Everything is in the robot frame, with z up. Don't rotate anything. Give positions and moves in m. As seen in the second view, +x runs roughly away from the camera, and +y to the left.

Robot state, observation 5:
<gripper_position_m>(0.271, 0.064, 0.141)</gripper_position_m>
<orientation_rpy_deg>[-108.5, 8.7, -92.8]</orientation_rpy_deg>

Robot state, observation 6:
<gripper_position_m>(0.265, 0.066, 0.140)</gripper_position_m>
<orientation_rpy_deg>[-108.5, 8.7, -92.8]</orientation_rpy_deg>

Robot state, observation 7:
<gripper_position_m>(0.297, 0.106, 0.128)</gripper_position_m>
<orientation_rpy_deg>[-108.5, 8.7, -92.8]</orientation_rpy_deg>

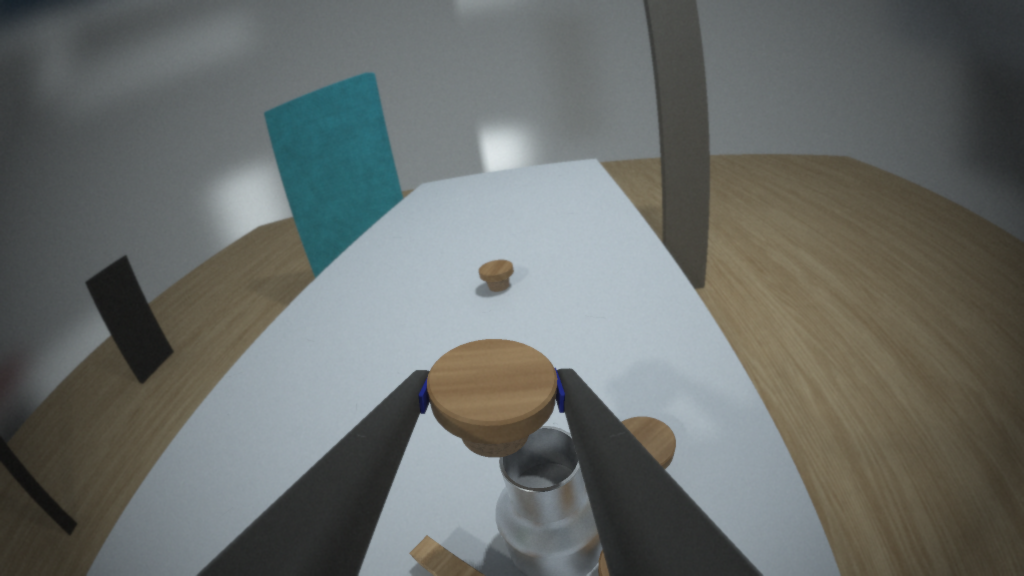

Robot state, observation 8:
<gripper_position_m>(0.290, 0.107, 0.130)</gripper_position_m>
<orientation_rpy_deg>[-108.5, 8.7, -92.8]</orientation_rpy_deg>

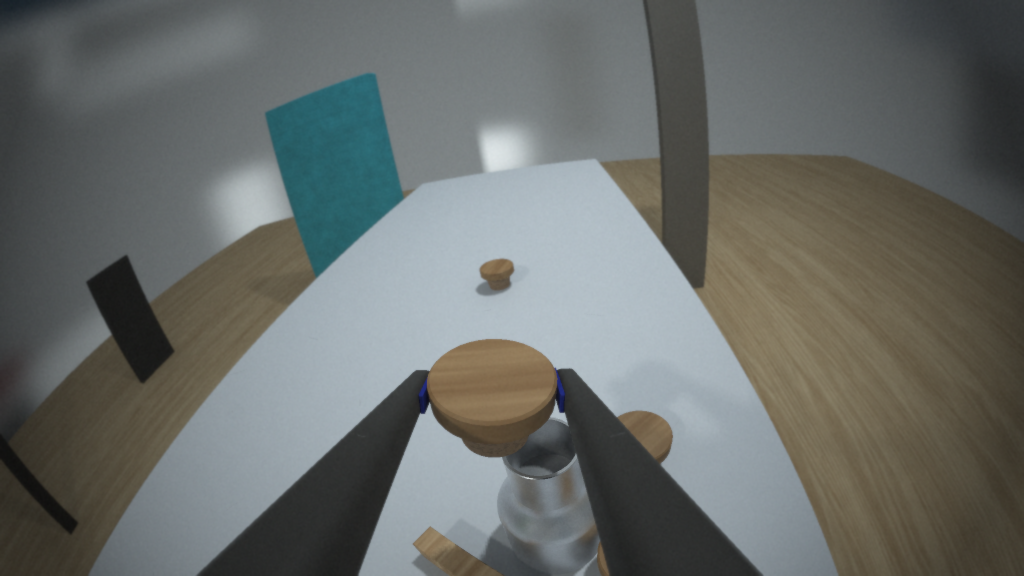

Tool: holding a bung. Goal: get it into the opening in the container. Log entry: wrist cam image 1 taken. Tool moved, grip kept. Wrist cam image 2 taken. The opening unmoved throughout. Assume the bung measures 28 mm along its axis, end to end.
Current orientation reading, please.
[-108.5, 8.7, -92.8]
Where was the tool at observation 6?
(0.265, 0.066, 0.140)
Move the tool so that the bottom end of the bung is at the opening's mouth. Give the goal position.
(0.297, 0.091, 0.108)
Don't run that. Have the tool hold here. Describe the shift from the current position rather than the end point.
(0.000, 0.000, 0.000)
